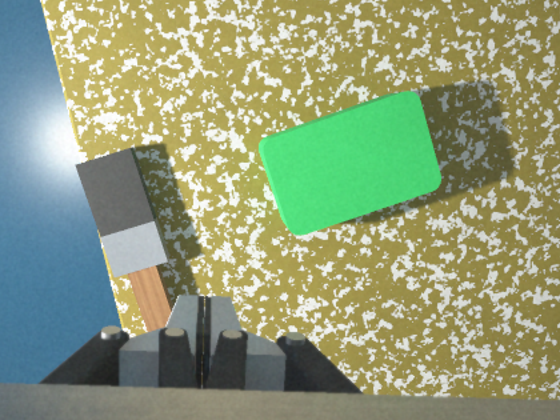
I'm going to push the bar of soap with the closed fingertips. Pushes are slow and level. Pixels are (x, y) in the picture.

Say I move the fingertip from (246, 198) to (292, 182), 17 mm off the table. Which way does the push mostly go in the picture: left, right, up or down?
right

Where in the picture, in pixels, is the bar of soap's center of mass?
(346, 162)

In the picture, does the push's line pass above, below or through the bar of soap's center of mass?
Through it

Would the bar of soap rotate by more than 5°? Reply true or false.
false
